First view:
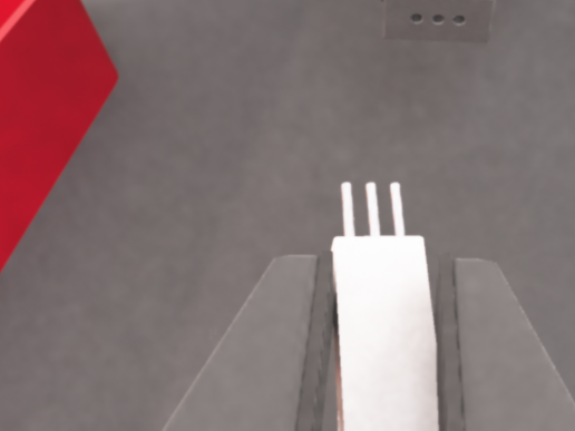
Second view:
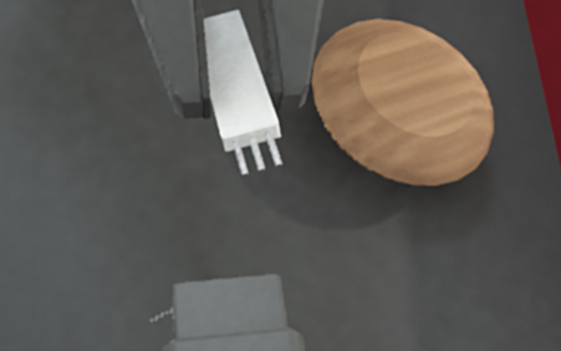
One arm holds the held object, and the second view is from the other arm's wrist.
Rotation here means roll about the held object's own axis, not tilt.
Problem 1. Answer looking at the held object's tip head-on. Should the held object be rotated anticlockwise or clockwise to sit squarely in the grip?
clockwise

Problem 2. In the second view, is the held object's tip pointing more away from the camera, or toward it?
toward

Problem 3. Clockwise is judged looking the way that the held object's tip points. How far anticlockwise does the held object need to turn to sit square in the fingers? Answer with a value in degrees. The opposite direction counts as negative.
+9
